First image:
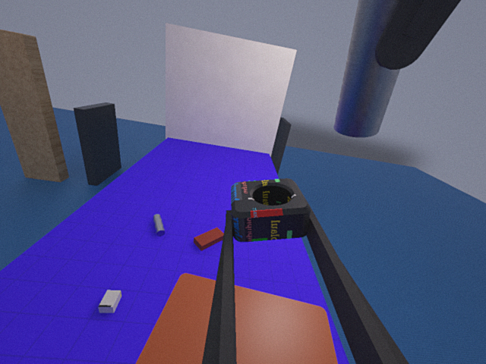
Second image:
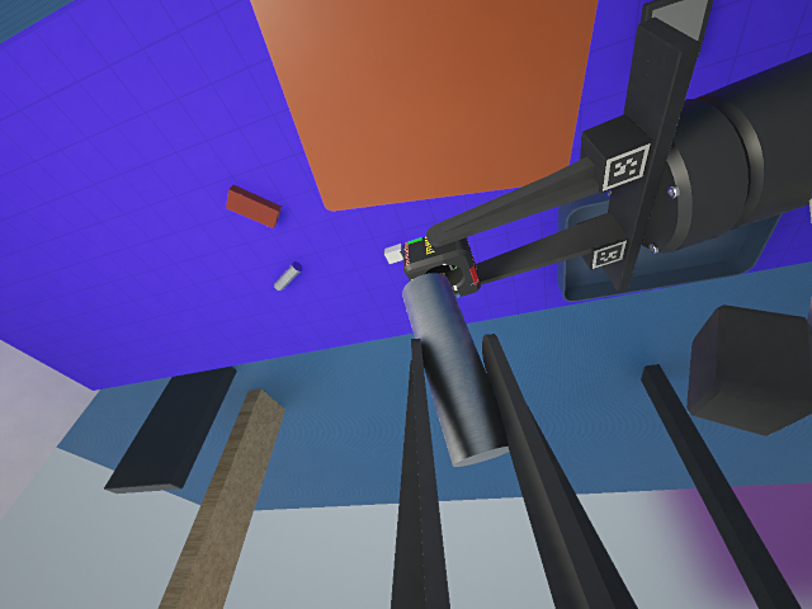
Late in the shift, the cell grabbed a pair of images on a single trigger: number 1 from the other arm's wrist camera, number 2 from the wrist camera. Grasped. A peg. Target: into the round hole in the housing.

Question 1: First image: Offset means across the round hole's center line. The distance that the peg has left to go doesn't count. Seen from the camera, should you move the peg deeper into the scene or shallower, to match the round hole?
Shallower
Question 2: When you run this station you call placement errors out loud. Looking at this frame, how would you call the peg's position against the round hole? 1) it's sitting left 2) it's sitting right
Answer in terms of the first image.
2
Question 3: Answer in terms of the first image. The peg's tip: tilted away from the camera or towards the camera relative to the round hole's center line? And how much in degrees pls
away, 11.0 degrees
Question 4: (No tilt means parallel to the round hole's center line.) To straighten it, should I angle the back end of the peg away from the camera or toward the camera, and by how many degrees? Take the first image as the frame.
Away from the camera, 11.0 degrees
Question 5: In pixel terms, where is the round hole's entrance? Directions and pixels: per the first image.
[271, 193]
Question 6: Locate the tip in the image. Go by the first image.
[355, 128]
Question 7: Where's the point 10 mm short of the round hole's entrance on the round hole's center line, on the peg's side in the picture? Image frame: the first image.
[272, 175]
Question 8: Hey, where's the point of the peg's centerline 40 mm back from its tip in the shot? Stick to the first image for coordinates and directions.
[387, 7]
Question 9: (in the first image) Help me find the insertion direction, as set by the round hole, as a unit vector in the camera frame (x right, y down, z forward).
[0.05, 0.88, 0.47]
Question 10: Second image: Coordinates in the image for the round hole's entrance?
[443, 279]
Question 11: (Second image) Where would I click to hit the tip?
[425, 289]
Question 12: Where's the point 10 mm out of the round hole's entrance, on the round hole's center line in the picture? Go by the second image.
[445, 295]
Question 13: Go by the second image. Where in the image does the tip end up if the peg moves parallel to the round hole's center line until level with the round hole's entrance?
[419, 230]
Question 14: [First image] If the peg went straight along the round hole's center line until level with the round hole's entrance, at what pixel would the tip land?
[342, 188]
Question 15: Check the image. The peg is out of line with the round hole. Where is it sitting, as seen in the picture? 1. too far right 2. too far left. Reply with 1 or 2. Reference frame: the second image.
2
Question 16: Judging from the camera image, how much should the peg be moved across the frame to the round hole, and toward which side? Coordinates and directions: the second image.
7.7 mm toward the right
